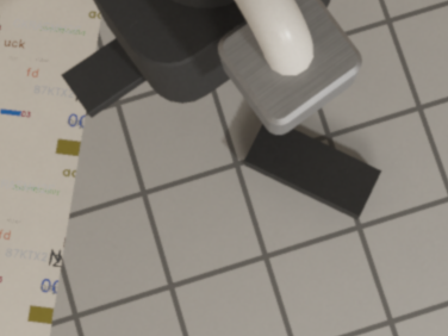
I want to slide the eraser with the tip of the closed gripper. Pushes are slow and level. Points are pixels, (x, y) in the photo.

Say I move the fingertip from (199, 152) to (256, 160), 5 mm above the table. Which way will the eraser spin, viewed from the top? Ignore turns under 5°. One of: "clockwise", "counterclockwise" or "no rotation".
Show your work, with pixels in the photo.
In the photo, it goes mostly right.
The center of mass is at (312, 168).
The push's line passes through the center of mass.
Pushing right, through the center of mass, slides it with almost no turn.
Answer: no rotation
